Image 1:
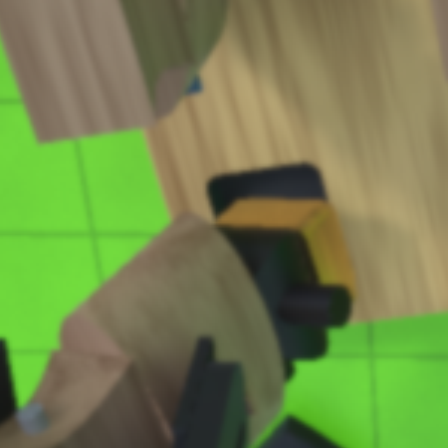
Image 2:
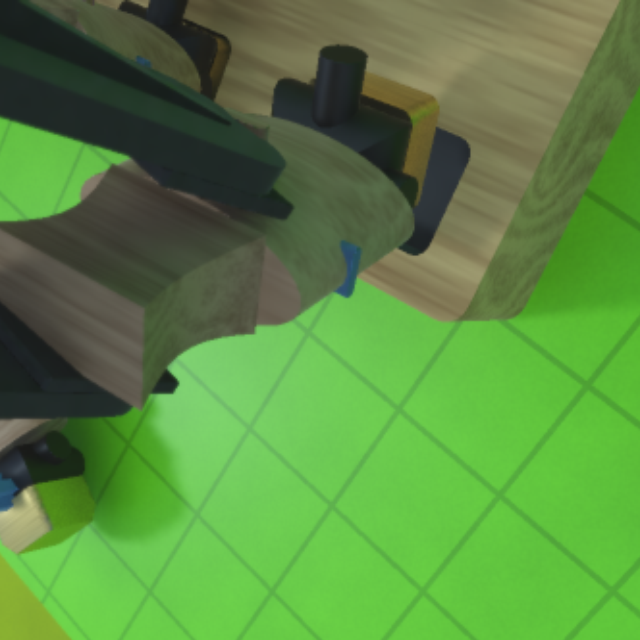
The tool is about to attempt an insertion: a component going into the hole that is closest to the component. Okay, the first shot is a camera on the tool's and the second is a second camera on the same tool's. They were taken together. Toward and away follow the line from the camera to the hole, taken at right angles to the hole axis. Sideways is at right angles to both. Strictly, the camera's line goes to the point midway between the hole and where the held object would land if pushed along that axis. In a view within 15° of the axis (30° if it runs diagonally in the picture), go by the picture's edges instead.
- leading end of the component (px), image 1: (306, 240)
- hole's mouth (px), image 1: (274, 223)
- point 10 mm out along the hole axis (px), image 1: (264, 249)
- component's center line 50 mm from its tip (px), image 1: (124, 429)
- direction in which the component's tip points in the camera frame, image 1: [0.43, -0.61, 0.66]
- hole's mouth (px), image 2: (399, 180)
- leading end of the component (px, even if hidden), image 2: (389, 131)
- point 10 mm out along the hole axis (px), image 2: (370, 175)
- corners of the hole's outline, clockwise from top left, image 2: (376, 100), (476, 143), (422, 261), (329, 213)
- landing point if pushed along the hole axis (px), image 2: (416, 138)
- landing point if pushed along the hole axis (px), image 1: (314, 216)
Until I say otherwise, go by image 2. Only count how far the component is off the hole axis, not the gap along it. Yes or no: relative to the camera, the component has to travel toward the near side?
No
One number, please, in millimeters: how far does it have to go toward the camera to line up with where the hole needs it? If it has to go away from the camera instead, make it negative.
-1.0 mm
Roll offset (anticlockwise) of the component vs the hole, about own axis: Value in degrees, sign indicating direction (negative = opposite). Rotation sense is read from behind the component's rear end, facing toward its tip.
1
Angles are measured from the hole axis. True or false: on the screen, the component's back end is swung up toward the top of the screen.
False
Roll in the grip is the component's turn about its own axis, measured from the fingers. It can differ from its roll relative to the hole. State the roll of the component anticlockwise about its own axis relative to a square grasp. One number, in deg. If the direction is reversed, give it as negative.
15
